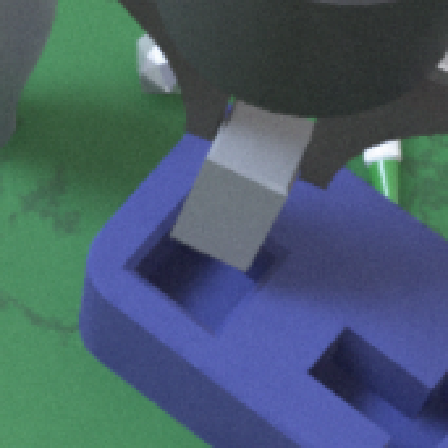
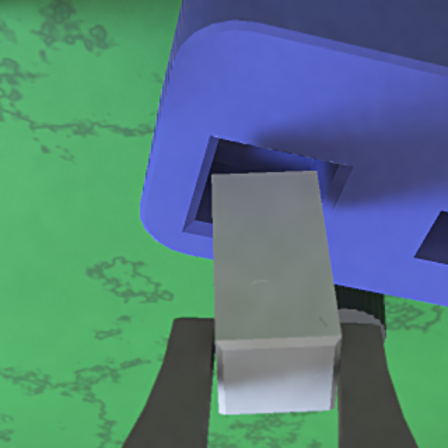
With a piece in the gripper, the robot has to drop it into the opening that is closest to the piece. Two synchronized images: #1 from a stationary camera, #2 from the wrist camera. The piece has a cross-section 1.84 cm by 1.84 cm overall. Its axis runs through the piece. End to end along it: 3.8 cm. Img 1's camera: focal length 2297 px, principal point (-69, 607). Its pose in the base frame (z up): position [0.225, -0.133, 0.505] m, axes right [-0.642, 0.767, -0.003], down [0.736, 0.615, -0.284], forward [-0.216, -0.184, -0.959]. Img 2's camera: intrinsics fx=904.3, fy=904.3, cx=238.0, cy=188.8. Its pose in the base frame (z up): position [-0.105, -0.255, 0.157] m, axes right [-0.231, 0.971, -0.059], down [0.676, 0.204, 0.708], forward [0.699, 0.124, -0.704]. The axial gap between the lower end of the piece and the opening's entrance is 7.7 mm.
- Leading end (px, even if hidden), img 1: (223, 222)
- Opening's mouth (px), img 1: (206, 260)
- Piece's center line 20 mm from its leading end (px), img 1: (244, 180)
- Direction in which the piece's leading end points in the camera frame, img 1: [-0.10, 0.28, 0.95]
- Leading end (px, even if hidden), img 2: (263, 206)
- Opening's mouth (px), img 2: (264, 200)
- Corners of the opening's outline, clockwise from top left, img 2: (218, 145), (339, 171), (304, 250), (193, 227)
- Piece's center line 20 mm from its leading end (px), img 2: (270, 289)
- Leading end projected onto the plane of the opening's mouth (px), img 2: (265, 177)
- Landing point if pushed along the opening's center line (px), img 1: (218, 237)

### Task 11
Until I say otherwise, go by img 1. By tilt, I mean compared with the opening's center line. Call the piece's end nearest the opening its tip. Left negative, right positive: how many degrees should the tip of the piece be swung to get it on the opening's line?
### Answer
6°

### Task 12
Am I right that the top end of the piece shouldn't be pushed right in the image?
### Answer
Yes

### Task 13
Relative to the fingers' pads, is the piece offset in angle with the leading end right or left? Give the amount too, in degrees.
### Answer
5° left

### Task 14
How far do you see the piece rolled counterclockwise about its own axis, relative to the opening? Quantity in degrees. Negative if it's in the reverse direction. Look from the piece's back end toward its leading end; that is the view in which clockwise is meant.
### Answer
15

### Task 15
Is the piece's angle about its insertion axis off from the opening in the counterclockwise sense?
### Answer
Yes.

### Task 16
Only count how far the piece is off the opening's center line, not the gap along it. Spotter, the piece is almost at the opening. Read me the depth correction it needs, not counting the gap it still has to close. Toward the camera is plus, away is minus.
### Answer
+6.1 mm

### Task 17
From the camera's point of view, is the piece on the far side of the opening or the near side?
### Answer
The far side

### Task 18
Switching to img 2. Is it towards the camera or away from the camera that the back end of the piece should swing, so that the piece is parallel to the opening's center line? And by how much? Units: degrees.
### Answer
3° away

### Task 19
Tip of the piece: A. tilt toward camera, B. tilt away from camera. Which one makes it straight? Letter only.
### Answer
A
